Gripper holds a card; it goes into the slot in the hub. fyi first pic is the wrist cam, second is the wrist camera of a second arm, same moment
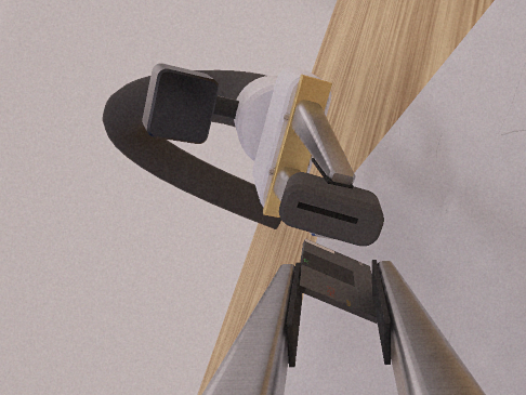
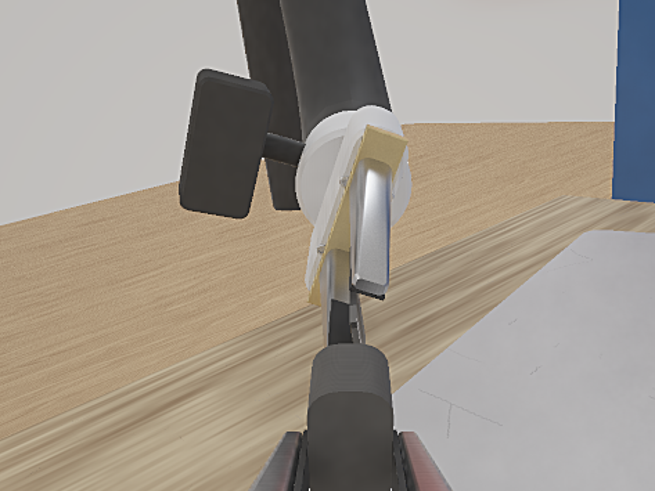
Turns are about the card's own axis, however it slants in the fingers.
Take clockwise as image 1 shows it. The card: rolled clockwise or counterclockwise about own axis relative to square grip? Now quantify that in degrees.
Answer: 26.8° clockwise
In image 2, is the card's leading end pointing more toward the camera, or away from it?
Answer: Toward
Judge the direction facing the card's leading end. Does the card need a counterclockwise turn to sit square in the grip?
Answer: No
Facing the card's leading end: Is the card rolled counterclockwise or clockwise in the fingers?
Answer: Counterclockwise
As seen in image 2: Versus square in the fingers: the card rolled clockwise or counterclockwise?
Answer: Counterclockwise
